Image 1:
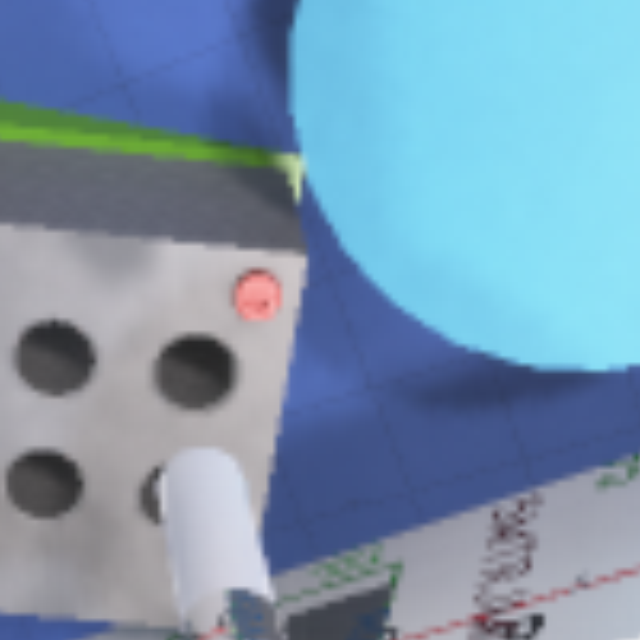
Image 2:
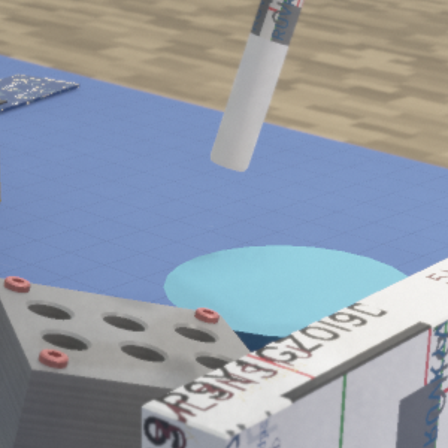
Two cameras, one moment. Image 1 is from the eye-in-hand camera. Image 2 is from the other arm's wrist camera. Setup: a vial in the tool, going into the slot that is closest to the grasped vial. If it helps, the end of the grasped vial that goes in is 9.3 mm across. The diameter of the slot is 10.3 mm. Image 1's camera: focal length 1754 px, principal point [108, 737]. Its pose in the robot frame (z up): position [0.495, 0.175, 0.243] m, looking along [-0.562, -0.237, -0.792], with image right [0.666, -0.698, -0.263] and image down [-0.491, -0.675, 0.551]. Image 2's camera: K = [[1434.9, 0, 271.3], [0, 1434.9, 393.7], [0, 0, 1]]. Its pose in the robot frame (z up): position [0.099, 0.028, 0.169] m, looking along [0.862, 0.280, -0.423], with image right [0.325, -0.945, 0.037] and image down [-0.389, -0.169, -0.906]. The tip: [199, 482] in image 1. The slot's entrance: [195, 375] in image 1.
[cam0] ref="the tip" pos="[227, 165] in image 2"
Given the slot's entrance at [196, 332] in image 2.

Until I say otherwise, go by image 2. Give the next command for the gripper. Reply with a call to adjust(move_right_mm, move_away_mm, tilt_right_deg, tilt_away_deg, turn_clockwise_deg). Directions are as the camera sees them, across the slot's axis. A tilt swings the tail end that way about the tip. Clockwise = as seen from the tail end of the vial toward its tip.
adjust(3.5, -5.0, -3, -3, 0)
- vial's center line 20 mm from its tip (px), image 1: [218, 574]
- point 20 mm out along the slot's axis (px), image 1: [200, 446]
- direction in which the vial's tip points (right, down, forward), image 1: [-0.05, -0.58, 0.82]
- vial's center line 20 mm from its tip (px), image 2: [254, 83]
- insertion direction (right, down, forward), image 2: [-0.28, 0.90, 0.33]
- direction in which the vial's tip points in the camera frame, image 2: [-0.32, 0.90, 0.28]
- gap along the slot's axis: 40.5 mm
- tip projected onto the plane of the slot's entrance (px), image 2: [183, 322]
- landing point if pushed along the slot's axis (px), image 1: [190, 331]

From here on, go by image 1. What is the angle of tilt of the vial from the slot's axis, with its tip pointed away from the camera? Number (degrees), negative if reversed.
1
